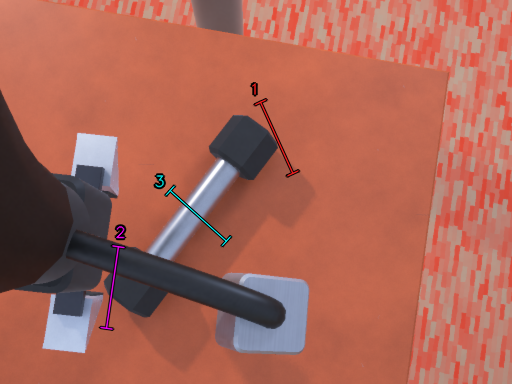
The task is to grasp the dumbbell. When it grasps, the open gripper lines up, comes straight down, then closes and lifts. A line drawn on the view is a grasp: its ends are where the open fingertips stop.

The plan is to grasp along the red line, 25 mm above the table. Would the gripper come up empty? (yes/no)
yes
